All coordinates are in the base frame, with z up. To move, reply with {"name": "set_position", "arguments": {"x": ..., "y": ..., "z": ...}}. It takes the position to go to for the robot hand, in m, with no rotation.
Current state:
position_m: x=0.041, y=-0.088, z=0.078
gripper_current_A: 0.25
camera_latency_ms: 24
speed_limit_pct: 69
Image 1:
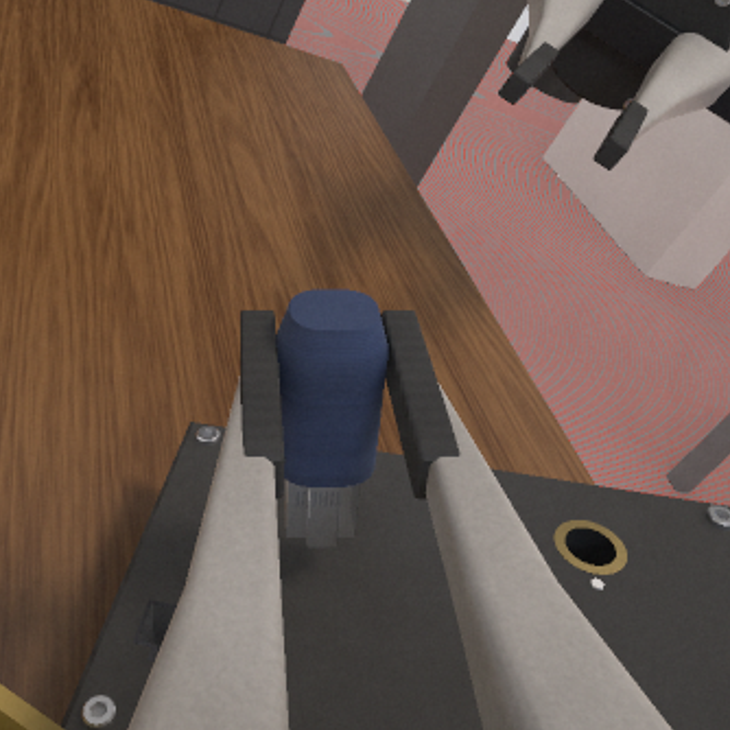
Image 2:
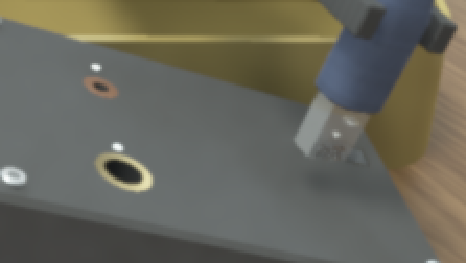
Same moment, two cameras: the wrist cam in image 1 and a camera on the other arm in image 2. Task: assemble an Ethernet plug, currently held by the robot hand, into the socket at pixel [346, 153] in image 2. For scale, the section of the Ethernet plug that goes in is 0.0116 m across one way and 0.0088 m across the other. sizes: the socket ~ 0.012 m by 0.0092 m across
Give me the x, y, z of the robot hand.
x=0.041, y=-0.088, z=0.078
